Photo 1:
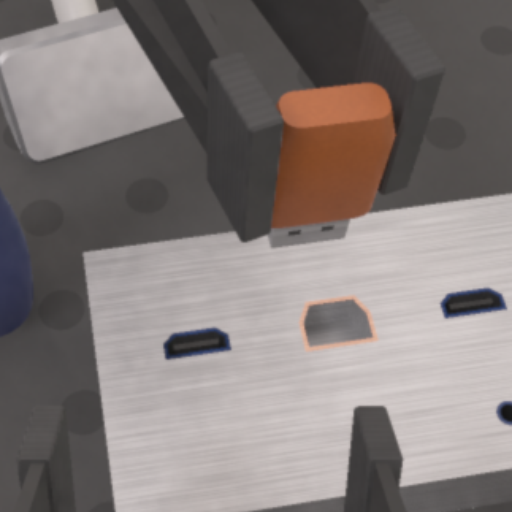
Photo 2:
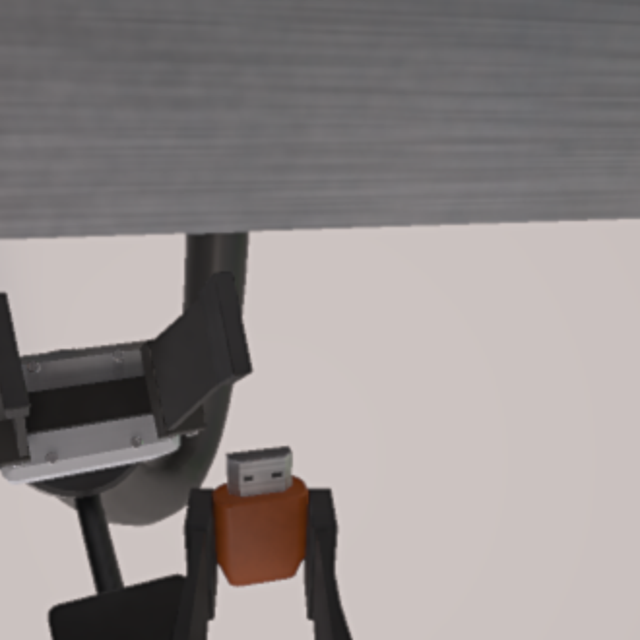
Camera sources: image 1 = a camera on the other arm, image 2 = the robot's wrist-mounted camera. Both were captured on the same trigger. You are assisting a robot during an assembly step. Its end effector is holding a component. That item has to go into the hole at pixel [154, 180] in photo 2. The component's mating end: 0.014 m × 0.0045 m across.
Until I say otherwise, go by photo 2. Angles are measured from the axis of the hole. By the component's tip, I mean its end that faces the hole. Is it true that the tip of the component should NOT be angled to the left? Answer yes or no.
yes
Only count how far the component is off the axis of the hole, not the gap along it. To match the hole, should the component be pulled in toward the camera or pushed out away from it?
Pulled in
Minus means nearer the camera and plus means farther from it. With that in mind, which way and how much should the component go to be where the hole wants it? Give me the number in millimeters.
-11.3 mm
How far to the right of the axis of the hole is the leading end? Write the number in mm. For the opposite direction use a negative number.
17.7
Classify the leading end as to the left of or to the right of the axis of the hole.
Right
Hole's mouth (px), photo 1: [196, 342]
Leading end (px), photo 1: [304, 234]
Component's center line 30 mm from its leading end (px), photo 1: [331, 120]
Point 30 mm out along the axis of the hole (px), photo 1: [195, 281]
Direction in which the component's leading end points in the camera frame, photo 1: [-0.04, 0.44, 0.90]
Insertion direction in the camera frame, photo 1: [-0.01, 0.42, 0.91]
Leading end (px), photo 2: [259, 454]
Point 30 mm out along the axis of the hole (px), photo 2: [165, 367]
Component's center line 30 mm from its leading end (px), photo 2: [261, 562]
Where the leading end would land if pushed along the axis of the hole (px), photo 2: [269, 168]
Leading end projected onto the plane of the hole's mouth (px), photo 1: [279, 360]
